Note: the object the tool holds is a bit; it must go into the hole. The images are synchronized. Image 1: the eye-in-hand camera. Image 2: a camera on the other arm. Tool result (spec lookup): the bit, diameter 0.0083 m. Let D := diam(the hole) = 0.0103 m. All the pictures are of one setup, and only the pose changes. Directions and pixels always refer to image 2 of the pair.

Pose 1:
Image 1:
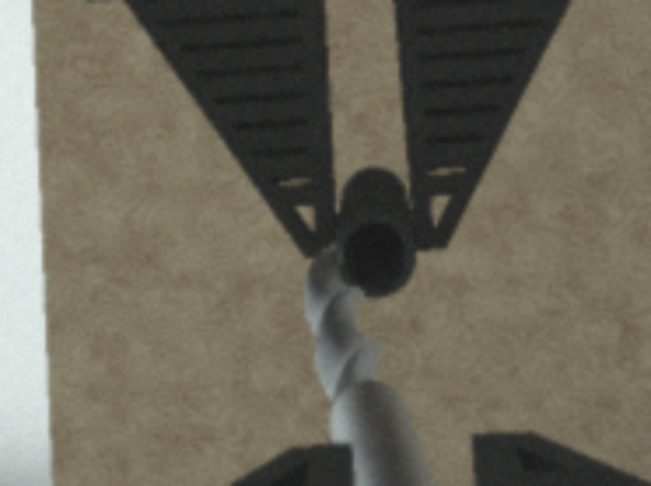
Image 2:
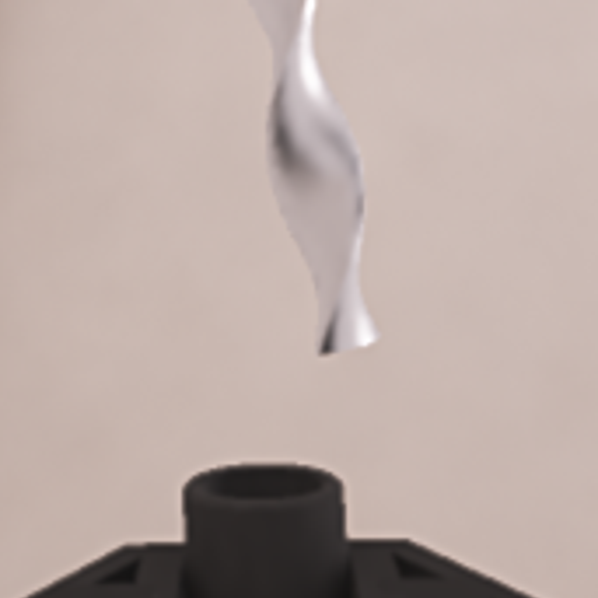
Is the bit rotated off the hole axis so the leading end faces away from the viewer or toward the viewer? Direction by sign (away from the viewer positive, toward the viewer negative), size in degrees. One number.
0
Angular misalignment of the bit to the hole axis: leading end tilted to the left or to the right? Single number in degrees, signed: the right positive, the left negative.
7
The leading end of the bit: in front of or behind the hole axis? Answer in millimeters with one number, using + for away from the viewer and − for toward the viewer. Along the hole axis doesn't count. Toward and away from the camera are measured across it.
-1
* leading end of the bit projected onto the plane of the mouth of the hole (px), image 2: [356, 484]

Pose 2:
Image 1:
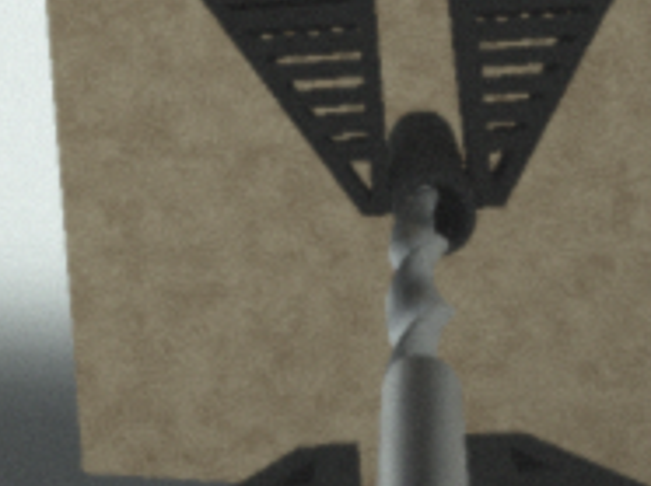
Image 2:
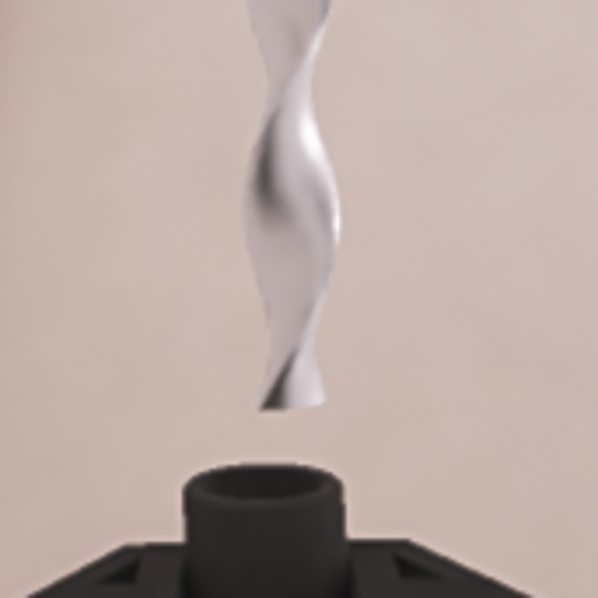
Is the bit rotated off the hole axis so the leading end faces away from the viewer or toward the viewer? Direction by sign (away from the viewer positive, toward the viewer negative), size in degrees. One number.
1
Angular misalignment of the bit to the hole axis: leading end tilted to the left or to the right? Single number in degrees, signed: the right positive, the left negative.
-3
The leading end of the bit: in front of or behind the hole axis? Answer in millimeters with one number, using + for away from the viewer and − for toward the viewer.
-4
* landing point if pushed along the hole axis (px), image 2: [296, 494]

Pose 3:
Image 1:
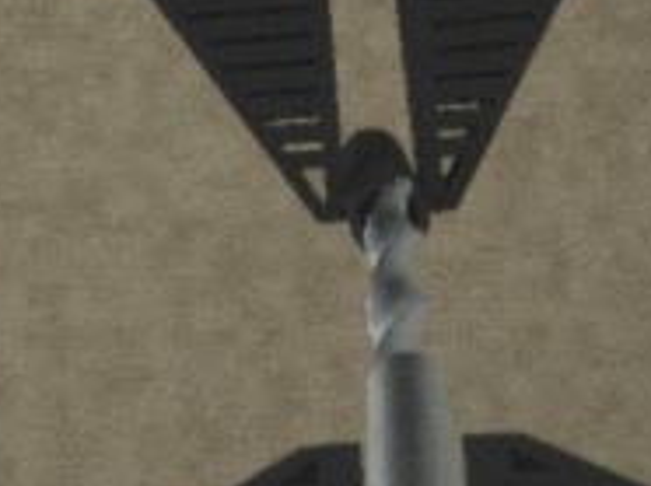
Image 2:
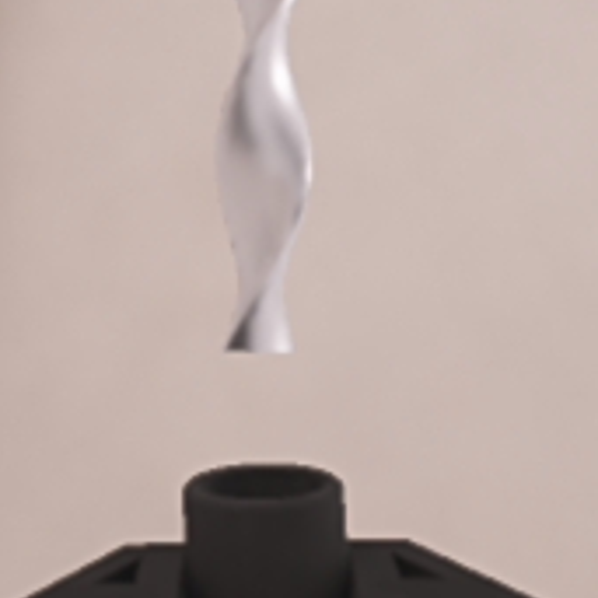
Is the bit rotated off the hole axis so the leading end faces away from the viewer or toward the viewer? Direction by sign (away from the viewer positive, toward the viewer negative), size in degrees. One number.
-4
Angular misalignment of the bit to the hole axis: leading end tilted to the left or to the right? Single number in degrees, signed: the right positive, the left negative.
-4
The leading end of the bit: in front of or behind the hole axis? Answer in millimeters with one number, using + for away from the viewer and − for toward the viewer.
-6
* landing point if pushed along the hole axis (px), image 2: [265, 502]

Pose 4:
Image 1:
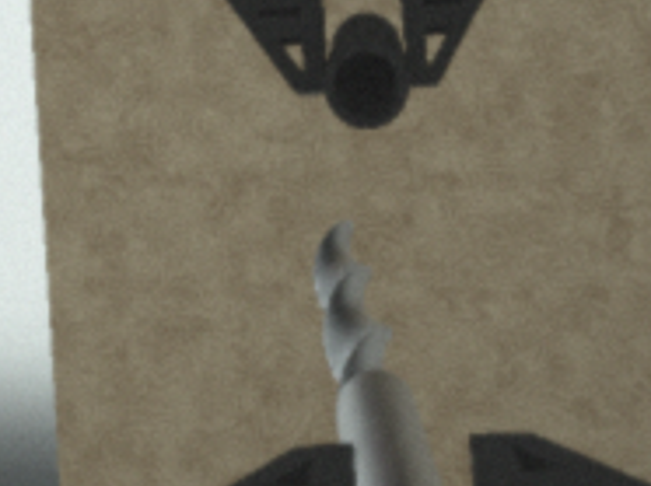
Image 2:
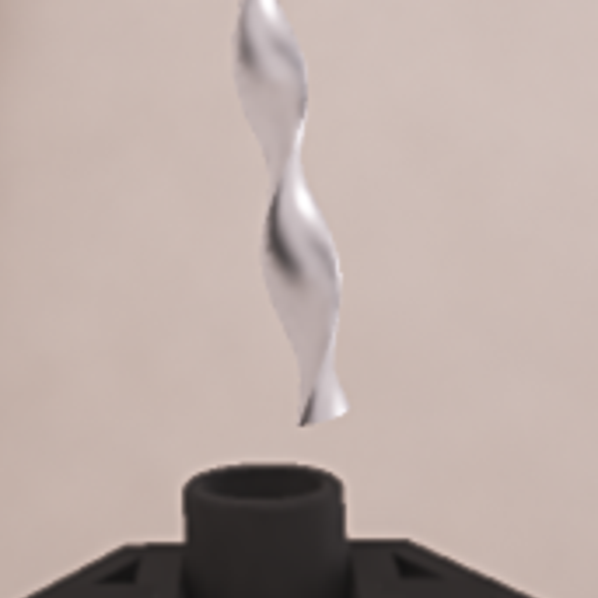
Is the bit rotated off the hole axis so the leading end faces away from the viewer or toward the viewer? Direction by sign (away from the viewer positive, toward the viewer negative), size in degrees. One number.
1
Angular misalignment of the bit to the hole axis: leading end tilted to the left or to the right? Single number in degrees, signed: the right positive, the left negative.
6
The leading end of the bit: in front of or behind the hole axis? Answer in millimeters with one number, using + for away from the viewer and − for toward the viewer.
23
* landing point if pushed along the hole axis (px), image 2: [323, 420]

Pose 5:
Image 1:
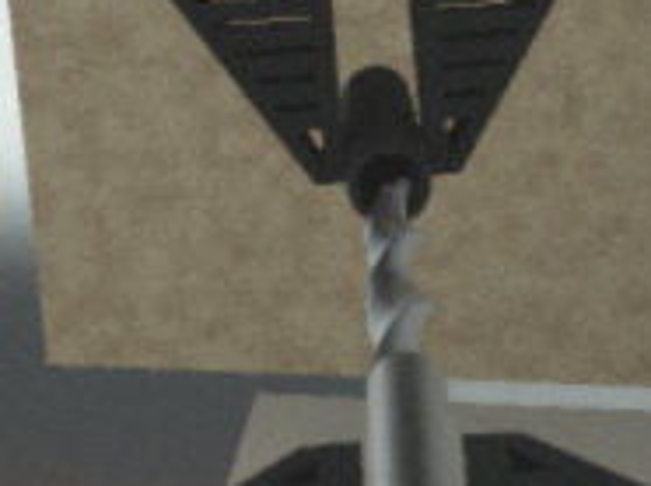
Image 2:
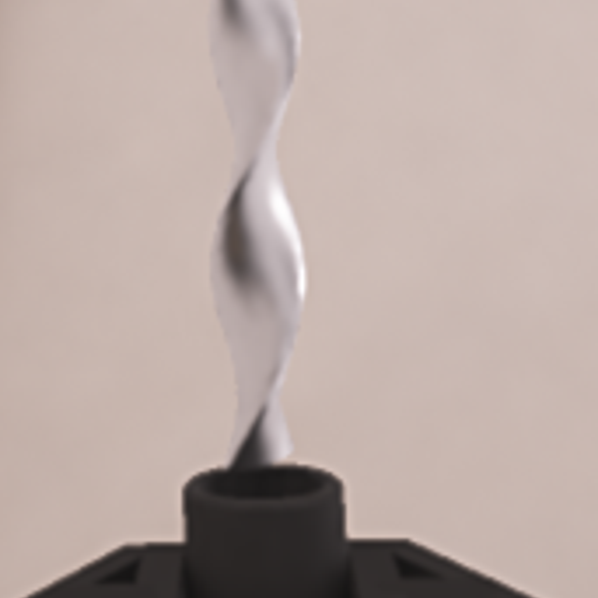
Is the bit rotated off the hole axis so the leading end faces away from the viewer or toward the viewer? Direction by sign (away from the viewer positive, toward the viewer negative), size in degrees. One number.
6
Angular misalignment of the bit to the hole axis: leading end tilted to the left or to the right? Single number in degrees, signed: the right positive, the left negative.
-2
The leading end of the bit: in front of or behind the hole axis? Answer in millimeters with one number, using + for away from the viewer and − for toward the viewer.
2
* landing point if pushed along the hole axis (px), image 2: [260, 476]
